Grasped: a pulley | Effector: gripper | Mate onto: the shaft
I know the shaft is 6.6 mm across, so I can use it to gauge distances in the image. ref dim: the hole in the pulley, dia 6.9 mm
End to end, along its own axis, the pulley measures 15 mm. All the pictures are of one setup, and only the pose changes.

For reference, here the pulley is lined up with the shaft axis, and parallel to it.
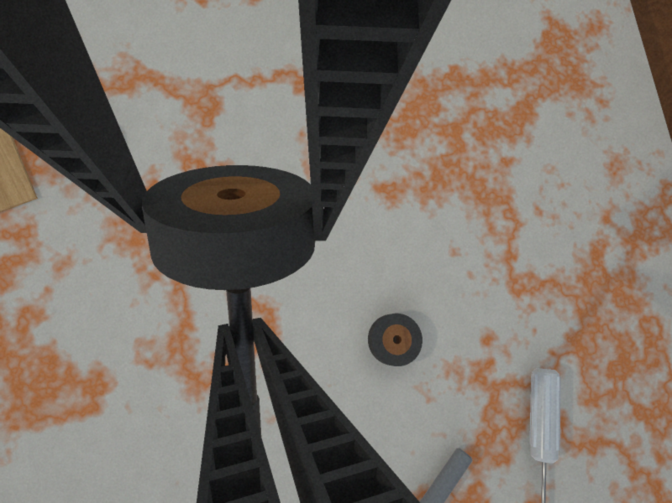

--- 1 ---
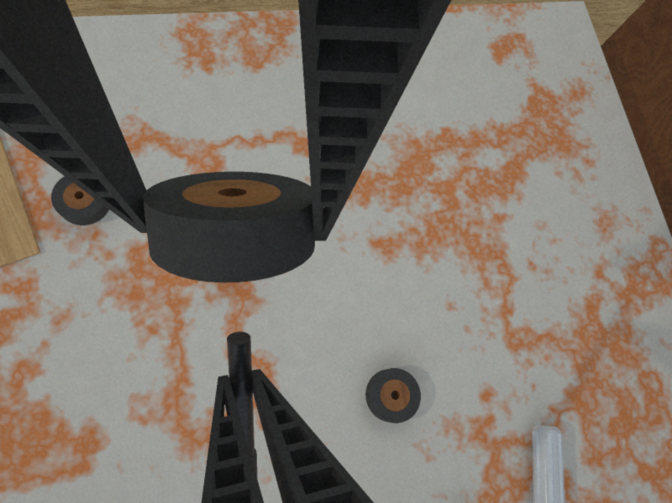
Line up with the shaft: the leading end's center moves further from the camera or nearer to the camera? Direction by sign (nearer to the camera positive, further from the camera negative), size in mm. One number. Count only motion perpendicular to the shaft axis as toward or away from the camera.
0.0
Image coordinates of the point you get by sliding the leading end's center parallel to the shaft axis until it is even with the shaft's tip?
(238, 338)
